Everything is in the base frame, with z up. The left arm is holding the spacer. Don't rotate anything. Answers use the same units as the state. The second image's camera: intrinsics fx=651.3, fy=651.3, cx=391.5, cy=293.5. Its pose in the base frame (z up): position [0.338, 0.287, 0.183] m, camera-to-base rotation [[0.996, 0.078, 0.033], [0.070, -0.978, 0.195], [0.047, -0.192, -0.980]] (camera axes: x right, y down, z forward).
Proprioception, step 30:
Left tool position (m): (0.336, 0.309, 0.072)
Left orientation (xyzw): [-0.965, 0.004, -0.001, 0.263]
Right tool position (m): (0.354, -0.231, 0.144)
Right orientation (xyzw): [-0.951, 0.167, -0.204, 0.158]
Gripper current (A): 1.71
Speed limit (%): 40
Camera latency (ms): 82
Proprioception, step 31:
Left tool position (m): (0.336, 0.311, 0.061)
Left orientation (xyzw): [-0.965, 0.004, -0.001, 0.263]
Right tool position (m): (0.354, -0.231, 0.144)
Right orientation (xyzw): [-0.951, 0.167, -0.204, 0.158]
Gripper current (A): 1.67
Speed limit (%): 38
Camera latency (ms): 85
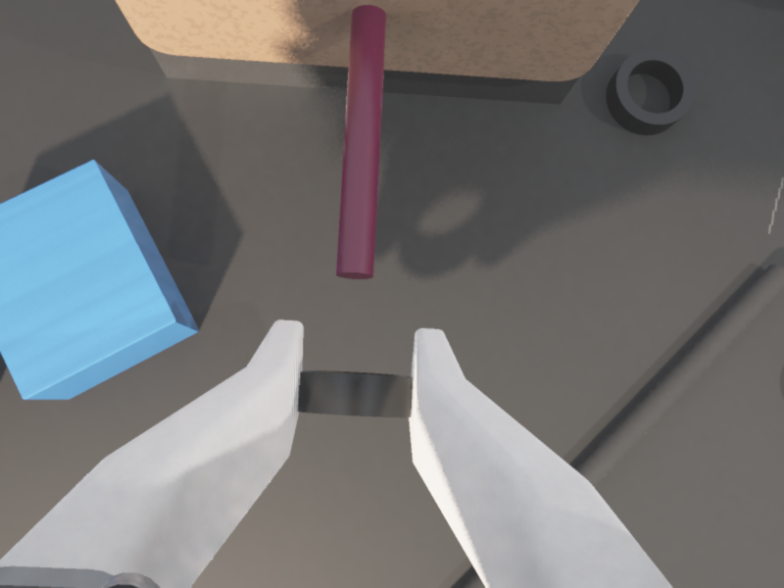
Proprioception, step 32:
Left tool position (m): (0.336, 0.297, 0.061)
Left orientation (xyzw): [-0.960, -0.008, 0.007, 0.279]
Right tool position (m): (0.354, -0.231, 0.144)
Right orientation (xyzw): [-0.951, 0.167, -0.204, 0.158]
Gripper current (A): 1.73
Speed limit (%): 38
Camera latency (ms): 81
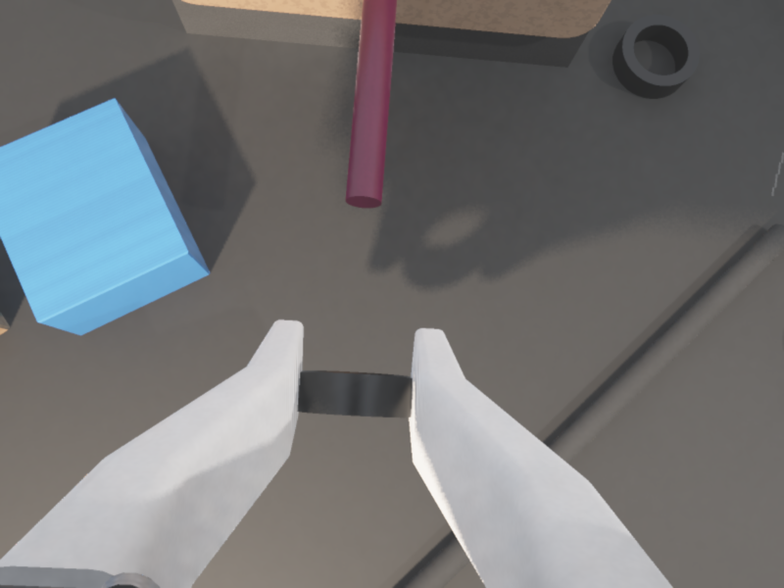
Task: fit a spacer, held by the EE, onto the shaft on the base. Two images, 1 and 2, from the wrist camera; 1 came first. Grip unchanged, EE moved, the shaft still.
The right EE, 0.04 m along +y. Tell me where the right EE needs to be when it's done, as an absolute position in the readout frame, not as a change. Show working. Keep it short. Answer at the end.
Now at (0.354, -0.231, 0.144)
Move by (0.000, 0.040, 0.000)
x: 0.354 + 0.000 = 0.354
y: -0.231 + 0.040 = -0.191
z: 0.144 + 0.000 = 0.144
=> (0.354, -0.191, 0.144)
